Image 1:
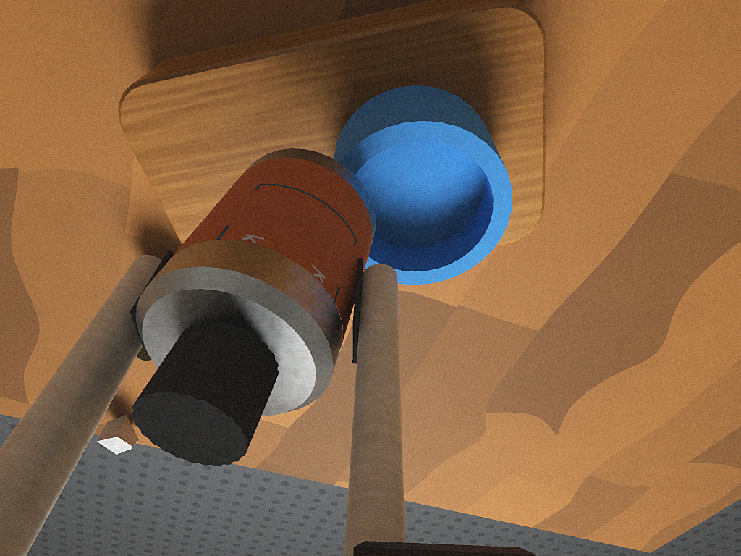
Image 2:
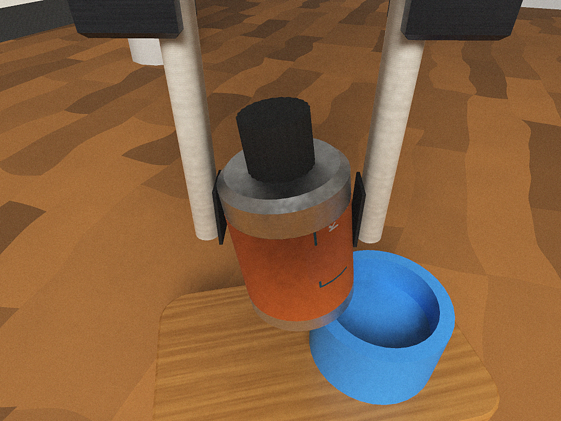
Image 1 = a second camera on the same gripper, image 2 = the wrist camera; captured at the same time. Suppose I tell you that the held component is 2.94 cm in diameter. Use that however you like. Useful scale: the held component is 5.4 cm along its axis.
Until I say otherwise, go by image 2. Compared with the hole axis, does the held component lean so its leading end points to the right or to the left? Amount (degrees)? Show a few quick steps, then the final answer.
Leading end at (301, 290)
50 mm back along its center line: (275, 130)
If it were straight, that would be at (312, 128)
The difference has a component of 35.1 px to the left
At about 4.85 px/mm, that's 35.1 / 4.85 = 7.2 mm
Its rear end leans asin(7.2 / 50) = 8° that way, so its leading end points to the right
Answer: Right, 8°
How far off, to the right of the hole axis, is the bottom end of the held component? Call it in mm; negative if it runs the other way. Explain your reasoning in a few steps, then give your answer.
Leading end at (301, 290), hole at (382, 298)
Gap along the axis ≈ 2.0 mm
Pushed straight in, it lands at (301, 294)
Its miss has a component of 80.2 px to the left
Scale that way ≈ 3.55 px/mm
Offset = 80.2 / 3.55 = 22.6 mm
Answer: -22.6
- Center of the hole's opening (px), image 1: (418, 212)
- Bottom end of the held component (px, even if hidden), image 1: (308, 211)
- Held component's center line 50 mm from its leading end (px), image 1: (204, 404)
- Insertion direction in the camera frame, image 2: [-0.01, 0.79, 0.62]
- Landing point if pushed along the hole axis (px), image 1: (309, 207)
